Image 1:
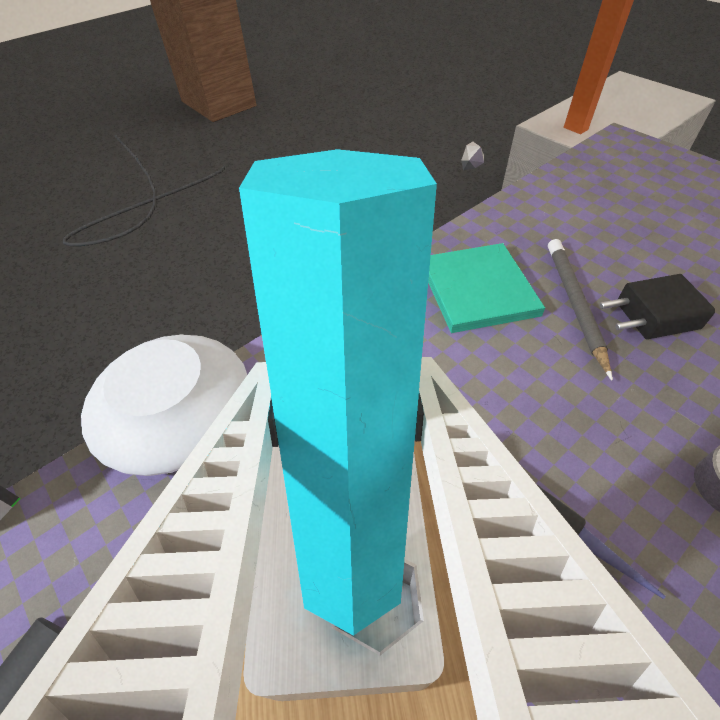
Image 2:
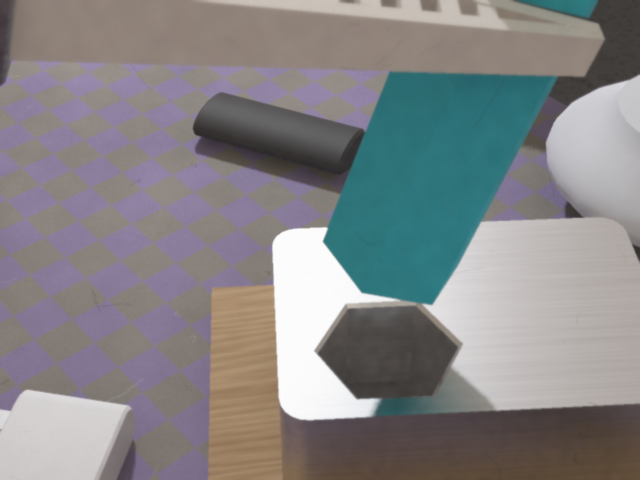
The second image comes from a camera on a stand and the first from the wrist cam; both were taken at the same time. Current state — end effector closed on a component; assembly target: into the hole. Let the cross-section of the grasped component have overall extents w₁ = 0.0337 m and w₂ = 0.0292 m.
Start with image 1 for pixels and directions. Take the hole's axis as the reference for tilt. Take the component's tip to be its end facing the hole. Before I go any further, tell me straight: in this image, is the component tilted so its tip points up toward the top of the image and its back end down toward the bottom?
No
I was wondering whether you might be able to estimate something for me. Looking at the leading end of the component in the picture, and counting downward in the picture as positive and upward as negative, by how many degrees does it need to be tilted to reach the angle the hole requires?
-16.2°
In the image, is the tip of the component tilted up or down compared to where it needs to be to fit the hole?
down
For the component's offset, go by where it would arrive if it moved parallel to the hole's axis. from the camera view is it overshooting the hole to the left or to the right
to the left
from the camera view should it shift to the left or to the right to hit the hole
to the right
